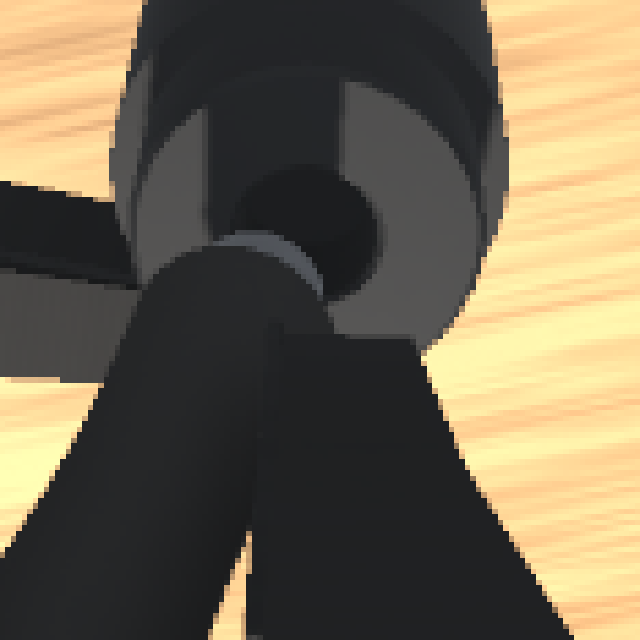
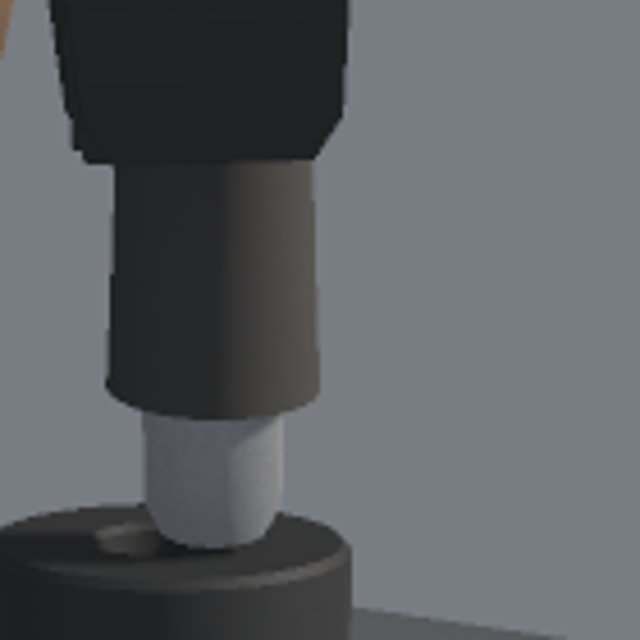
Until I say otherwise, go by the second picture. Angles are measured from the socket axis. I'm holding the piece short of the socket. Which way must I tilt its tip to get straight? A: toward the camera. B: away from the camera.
A
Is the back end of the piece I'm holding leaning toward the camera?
Yes.
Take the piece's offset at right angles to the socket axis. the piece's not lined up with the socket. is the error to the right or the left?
to the right
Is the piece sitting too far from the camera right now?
No
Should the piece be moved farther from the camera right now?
Yes
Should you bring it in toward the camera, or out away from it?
Out away from it
